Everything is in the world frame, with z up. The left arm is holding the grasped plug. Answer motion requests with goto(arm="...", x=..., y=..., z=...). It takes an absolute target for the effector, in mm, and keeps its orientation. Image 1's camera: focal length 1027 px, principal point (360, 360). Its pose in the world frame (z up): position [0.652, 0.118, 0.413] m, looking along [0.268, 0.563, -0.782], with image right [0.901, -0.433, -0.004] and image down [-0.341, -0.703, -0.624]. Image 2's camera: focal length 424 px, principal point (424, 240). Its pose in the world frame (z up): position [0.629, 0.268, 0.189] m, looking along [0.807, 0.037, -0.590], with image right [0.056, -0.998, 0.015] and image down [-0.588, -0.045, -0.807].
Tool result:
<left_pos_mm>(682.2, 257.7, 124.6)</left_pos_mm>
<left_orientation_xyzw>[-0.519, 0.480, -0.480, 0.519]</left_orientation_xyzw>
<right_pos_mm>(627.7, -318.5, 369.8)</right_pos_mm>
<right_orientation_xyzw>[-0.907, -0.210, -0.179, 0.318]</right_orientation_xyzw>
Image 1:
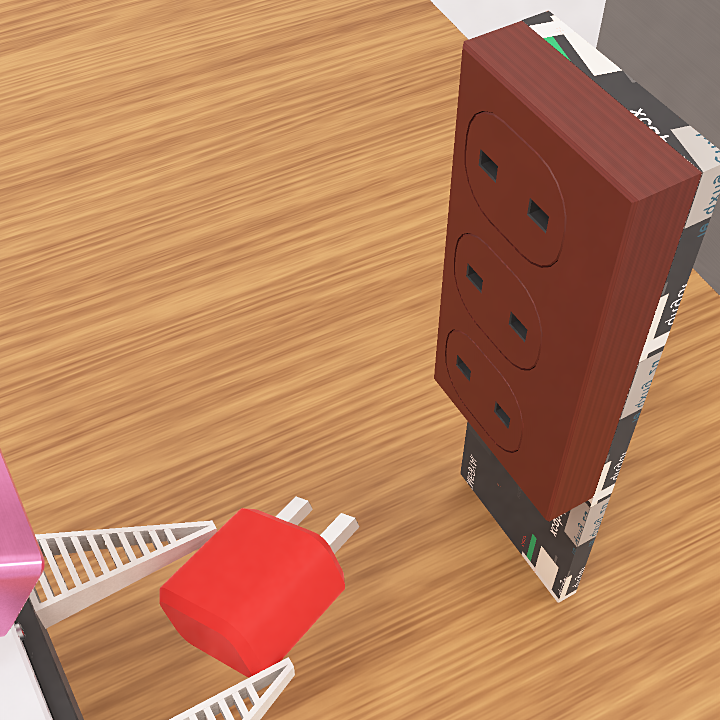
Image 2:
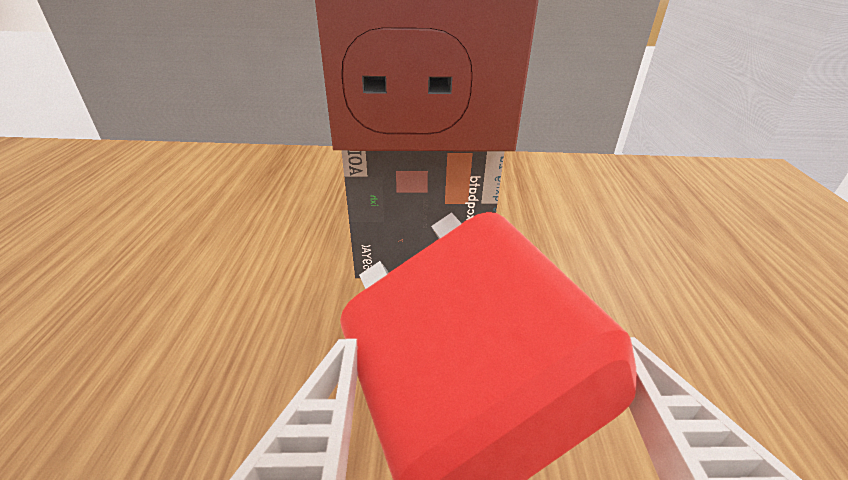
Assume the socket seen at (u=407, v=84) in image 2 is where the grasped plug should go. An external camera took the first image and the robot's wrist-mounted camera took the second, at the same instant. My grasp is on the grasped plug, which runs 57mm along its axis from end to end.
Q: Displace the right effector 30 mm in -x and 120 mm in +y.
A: goto(arm="right", x=597.7, y=-198.5, z=369.8)
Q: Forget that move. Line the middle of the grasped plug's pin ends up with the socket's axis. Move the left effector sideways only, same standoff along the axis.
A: goto(arm="left", x=682.1, y=258.3, z=148.8)
